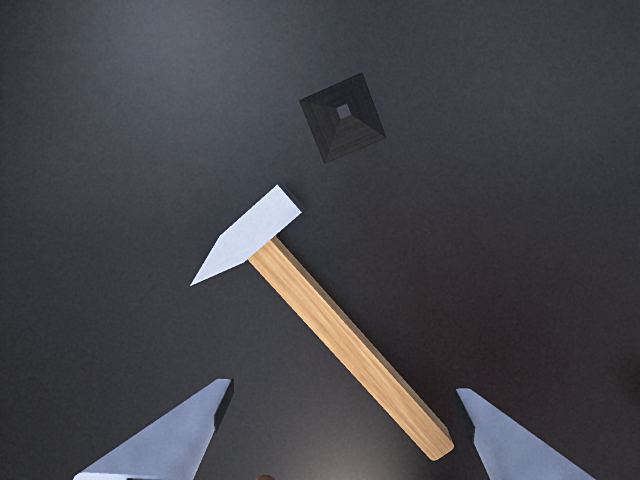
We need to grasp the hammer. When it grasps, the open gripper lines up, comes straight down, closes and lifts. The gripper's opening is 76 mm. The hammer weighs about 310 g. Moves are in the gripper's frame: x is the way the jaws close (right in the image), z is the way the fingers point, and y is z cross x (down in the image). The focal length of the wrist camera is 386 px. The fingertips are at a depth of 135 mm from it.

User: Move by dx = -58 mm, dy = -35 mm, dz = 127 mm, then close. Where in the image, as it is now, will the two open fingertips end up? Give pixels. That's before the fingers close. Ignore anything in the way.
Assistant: (196, 224) and (310, 227)

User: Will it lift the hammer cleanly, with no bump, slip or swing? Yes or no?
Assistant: Yes

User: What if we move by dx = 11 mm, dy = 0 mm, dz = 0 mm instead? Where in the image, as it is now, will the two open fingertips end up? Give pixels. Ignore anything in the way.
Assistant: (265, 386) and (485, 395)

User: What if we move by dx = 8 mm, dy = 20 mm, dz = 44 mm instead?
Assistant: (277, 372) and (439, 378)

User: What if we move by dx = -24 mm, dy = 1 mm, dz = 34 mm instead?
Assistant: (201, 341) and (374, 347)

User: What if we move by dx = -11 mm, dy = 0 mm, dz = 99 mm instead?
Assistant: (259, 291) and (386, 294)
